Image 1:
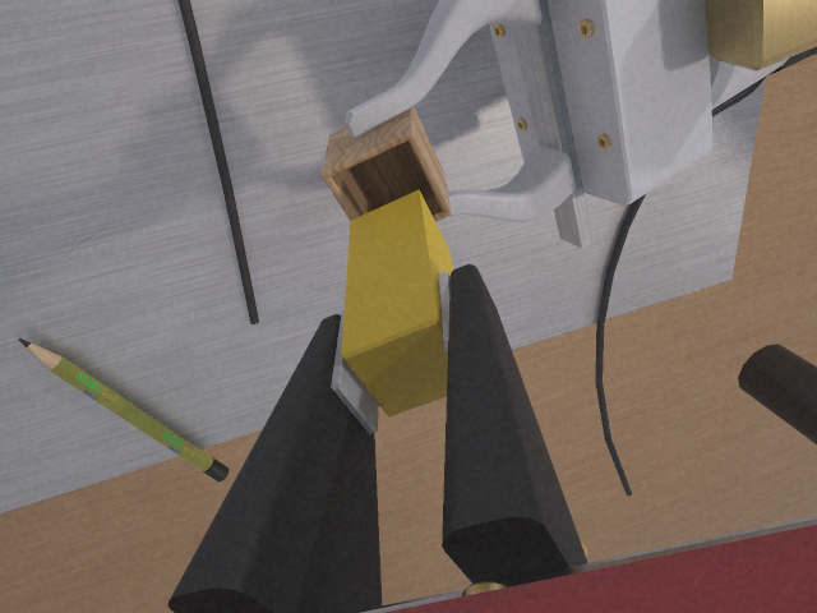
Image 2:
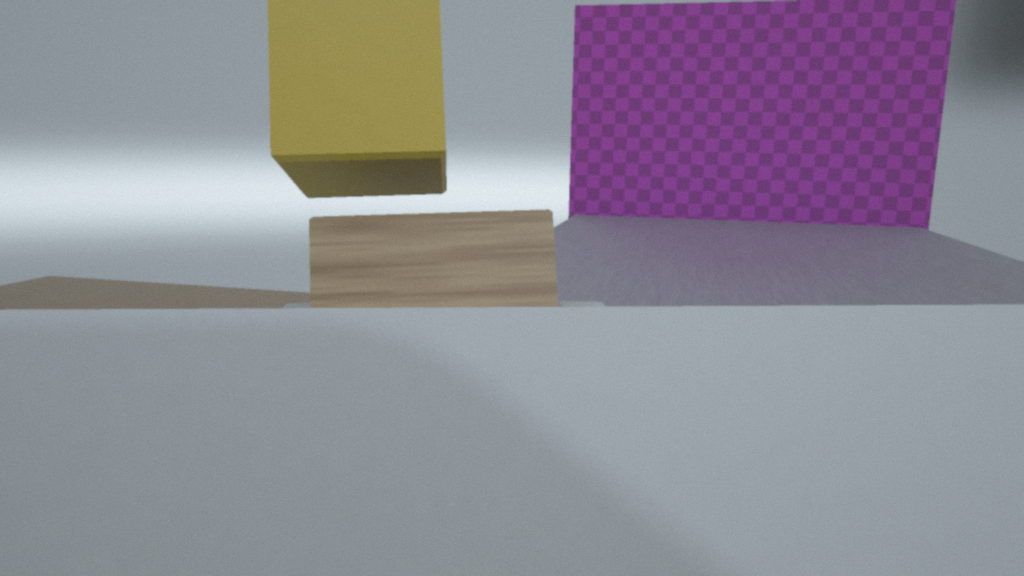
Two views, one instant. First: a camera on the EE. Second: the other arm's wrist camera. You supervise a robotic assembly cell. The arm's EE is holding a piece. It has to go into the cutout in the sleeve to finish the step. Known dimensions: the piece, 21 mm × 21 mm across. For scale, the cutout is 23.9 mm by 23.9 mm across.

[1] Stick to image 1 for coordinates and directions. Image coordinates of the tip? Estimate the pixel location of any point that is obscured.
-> (400, 234)
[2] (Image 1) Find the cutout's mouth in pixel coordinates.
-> (388, 195)
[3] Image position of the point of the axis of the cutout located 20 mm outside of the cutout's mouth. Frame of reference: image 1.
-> (387, 231)
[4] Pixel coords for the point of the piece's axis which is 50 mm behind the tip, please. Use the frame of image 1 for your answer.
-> (410, 354)
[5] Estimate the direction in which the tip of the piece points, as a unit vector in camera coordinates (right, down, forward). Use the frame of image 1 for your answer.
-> [-0.05, -0.62, 0.79]
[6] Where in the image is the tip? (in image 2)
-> (368, 179)
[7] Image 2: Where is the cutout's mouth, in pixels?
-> (434, 236)
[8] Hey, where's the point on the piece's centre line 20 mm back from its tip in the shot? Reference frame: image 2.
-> (364, 37)
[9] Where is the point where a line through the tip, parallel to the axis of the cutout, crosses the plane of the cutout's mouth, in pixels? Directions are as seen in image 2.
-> (370, 238)
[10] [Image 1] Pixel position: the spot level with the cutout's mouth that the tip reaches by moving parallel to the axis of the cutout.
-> (400, 219)
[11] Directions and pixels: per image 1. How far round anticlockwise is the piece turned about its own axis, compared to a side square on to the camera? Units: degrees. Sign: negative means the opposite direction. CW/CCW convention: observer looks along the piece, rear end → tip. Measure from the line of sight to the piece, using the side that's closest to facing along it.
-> 22.0
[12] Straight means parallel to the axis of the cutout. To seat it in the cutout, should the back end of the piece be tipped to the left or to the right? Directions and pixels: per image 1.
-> left
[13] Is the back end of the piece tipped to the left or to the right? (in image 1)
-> right
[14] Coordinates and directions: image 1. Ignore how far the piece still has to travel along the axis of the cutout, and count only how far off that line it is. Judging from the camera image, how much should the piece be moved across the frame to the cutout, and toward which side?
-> 3.5 mm toward the left
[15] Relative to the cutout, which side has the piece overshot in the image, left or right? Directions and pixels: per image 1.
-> Right
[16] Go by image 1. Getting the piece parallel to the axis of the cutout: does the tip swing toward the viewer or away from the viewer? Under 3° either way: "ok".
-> ok
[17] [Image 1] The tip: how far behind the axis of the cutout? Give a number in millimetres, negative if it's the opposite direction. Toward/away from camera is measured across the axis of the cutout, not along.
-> 7.8
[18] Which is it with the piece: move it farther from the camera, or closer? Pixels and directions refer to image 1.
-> Move it closer to the camera, 7.8 mm.
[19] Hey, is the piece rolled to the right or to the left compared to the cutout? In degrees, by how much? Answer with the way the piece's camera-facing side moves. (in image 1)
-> 0.0°
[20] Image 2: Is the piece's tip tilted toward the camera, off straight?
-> No.
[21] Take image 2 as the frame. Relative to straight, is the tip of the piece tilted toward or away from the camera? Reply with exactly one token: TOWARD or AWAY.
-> AWAY
